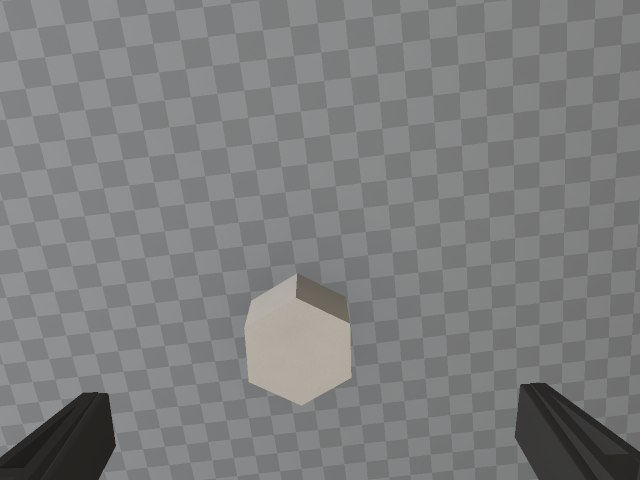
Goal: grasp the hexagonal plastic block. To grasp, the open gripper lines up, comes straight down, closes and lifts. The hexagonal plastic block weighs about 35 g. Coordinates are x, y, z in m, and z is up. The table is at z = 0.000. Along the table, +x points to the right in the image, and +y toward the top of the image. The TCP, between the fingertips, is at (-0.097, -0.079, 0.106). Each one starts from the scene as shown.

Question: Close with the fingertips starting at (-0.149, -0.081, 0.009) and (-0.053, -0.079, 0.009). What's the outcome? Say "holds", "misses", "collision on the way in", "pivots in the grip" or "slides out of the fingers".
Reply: slides out of the fingers

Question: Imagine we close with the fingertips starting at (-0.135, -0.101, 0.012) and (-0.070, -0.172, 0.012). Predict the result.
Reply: A finger catches its edge, and pushes it aside.

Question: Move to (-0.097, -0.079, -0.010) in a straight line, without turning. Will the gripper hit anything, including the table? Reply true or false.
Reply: true

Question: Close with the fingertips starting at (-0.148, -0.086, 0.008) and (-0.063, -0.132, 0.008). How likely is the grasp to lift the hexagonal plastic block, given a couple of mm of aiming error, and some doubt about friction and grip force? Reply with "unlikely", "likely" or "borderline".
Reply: likely

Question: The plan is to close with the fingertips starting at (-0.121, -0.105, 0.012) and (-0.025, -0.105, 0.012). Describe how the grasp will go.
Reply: A finger hits the hexagonal plastic block on the way in.

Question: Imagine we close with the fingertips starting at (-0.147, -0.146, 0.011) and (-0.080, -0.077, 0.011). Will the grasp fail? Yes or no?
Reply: No

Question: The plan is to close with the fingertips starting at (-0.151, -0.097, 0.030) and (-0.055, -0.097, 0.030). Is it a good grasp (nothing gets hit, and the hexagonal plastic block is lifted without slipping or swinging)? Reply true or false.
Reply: false

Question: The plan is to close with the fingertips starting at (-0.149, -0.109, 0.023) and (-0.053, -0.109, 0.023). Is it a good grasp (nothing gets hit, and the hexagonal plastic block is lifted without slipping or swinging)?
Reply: Yes.

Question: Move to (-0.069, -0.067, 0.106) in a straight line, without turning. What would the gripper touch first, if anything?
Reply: Nothing

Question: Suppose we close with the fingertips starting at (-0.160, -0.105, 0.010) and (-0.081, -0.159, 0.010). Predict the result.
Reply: The fingers miss it, and close on air.

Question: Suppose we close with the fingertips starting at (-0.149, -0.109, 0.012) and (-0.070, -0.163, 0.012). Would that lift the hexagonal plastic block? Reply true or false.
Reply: false

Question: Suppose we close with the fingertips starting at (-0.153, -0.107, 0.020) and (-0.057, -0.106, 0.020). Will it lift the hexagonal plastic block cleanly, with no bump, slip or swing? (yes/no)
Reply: yes

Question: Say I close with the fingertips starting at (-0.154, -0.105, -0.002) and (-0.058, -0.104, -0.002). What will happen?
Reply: A finger hits the table on the way in.
